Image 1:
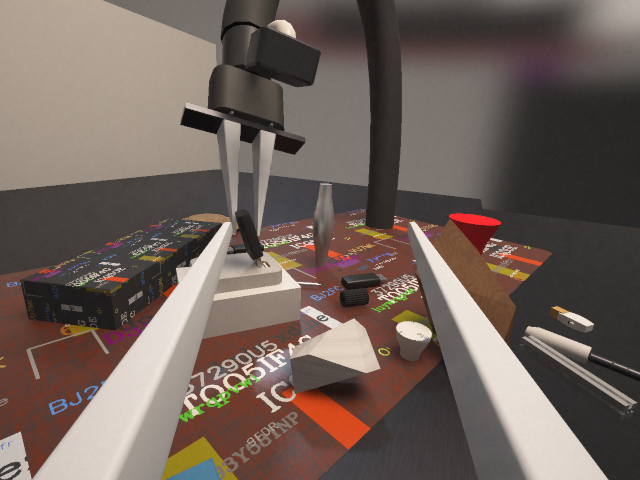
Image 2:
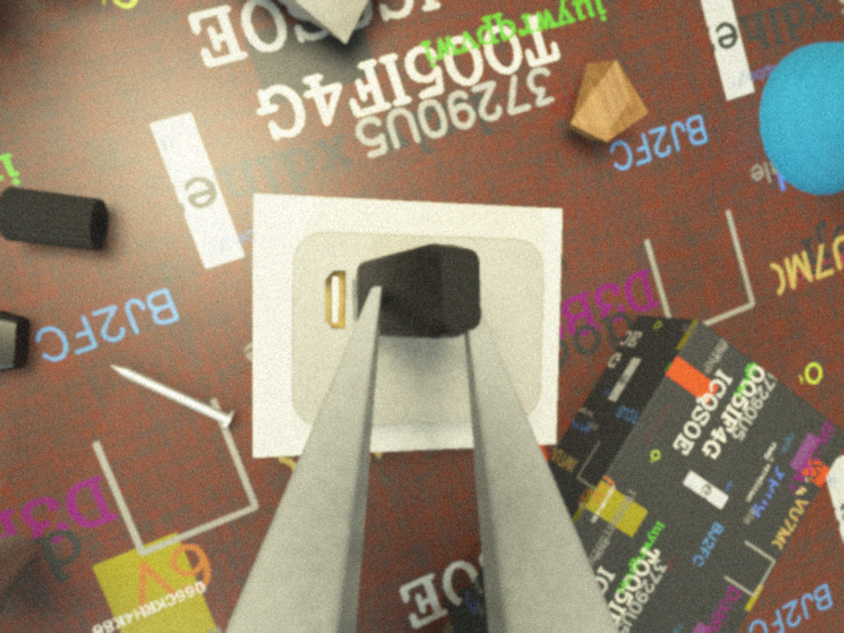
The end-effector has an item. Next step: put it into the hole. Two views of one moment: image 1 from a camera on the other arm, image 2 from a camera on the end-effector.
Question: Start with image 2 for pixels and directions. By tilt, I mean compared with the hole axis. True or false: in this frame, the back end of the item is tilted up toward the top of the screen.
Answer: True

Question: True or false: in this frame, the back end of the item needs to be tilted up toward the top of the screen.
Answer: False

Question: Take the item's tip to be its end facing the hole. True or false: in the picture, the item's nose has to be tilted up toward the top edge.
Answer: True

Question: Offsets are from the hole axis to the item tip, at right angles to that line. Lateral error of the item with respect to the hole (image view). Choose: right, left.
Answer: Right

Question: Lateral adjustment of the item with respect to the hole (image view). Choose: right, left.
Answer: Left

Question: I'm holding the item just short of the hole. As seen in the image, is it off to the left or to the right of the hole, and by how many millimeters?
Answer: To the right, 6.1 mm

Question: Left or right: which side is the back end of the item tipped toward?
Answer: Right

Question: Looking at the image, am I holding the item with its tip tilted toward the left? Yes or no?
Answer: Yes

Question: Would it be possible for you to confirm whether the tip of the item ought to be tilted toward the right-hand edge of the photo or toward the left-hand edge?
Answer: It ought to be tilted toward the right-hand edge.
